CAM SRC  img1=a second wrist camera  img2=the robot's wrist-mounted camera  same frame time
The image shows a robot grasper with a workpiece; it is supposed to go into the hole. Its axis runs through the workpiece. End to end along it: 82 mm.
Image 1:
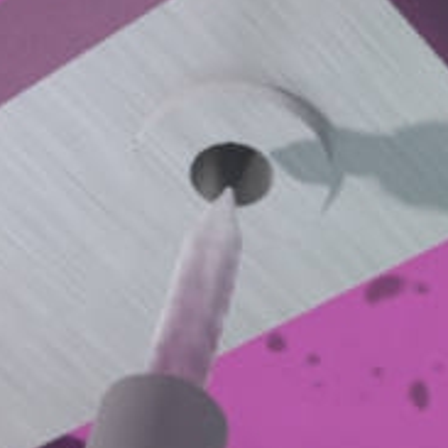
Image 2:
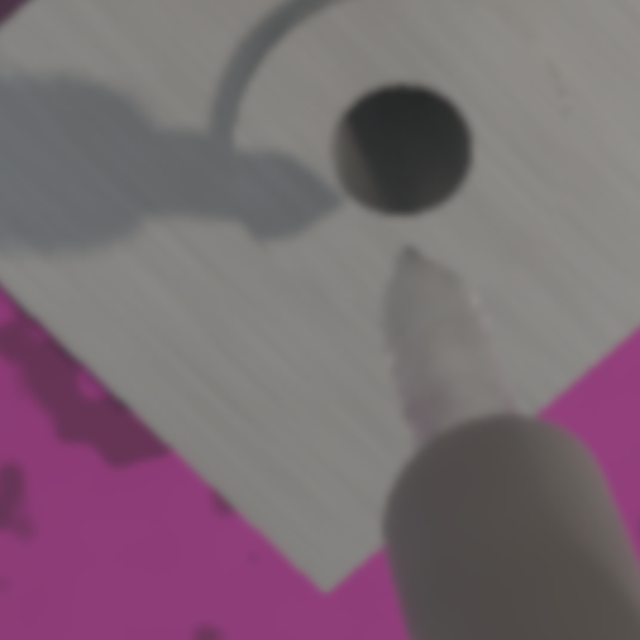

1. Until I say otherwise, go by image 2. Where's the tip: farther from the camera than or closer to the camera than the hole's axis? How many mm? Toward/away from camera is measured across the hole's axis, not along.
3 mm farther

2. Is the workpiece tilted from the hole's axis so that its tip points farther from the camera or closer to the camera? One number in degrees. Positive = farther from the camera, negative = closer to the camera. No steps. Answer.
0

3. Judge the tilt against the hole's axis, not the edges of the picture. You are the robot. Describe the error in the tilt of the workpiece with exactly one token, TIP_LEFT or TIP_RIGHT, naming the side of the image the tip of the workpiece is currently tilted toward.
TIP_LEFT

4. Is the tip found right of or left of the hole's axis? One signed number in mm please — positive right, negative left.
0

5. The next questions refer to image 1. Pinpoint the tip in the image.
(229, 191)

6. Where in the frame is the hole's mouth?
(231, 175)

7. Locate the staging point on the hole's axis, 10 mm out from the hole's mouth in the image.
(226, 241)

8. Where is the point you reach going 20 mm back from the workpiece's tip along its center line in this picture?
(188, 334)

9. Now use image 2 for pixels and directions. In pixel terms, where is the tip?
(406, 251)

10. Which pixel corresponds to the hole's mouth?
(402, 150)

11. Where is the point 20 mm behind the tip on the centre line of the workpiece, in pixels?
(461, 416)

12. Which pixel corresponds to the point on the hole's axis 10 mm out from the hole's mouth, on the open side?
(404, 223)

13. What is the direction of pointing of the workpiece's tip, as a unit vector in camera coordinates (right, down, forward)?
[-0.21, -0.24, 0.95]

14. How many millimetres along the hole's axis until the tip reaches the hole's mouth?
6 mm

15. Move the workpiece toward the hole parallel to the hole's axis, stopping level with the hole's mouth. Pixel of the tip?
(404, 203)

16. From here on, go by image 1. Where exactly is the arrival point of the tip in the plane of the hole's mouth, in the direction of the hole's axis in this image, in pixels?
(232, 149)
